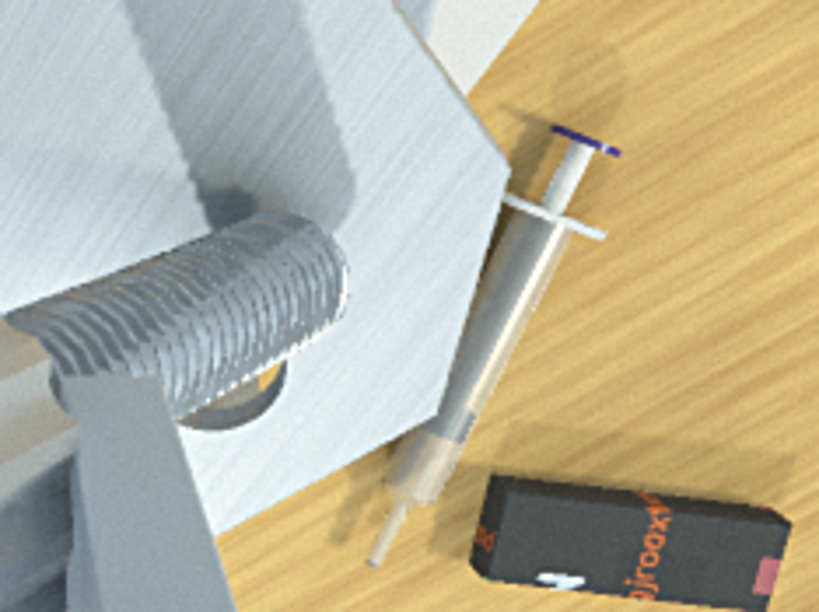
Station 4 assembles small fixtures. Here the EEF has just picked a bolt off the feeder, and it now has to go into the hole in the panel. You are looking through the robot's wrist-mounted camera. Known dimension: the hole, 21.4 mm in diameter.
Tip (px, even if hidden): (284, 279)
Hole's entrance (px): (213, 371)
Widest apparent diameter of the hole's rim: 146 px
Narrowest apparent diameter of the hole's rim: 123 px
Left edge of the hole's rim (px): (140, 377)
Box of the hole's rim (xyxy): [140, 308, 286, 431]
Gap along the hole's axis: 6.6 mm
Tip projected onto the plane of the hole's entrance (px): (281, 257)
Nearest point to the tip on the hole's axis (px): (214, 393)
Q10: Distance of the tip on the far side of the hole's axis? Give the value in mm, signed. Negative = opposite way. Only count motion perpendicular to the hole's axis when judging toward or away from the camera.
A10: -17.6
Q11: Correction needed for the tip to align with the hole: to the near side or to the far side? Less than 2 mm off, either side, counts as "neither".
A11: Far side
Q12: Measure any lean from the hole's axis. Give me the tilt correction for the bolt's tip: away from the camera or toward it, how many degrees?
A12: Toward the camera, 19°
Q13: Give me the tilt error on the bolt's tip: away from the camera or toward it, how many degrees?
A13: Away from the camera, 19°
